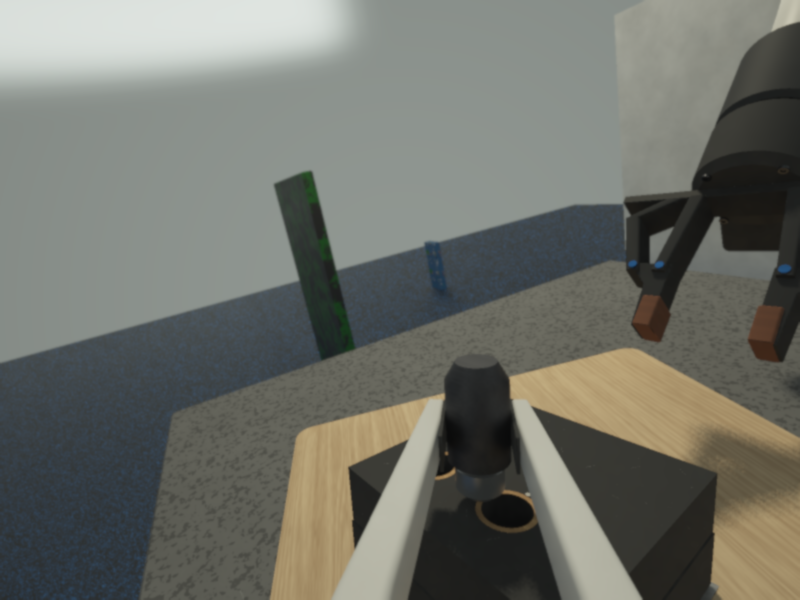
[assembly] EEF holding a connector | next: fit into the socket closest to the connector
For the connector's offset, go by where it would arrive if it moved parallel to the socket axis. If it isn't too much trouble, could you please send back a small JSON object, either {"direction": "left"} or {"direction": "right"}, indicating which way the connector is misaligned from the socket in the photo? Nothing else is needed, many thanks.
{"direction": "left"}
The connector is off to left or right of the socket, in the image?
Left
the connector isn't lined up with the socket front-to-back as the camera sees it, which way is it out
back, away from the camera
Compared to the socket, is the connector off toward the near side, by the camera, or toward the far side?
Toward the far side, 3 mm.
